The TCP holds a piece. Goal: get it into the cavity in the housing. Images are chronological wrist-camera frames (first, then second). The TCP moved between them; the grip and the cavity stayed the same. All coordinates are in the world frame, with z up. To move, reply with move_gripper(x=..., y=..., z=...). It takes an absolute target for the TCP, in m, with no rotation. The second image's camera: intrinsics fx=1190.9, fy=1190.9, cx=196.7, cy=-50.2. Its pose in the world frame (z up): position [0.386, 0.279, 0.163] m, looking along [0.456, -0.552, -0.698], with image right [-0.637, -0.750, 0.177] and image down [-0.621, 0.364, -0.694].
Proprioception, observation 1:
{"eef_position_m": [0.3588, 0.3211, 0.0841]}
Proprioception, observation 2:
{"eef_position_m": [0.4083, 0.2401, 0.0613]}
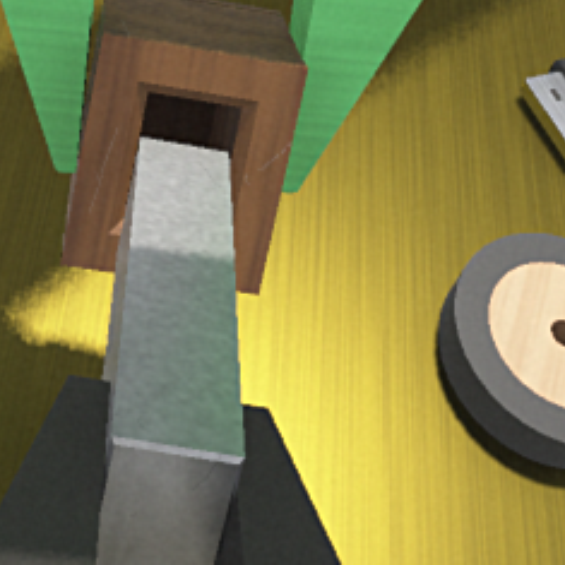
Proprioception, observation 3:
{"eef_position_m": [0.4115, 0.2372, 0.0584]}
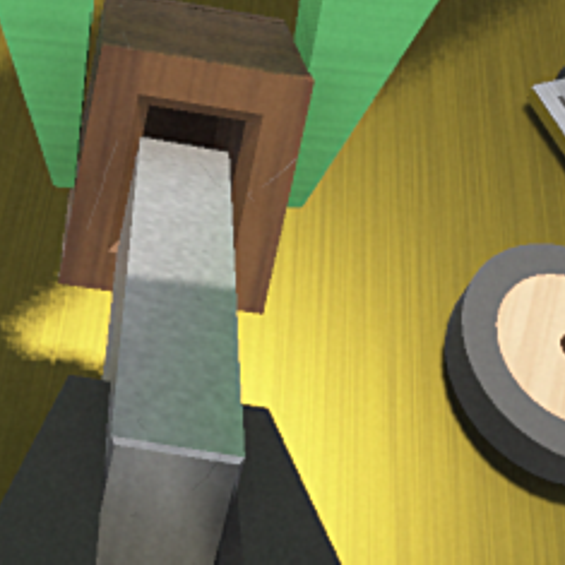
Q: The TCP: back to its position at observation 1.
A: move_gripper(x=0.3588, y=0.3211, z=0.0841)
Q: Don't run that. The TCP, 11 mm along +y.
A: move_gripper(x=0.4115, y=0.2482, z=0.0584)
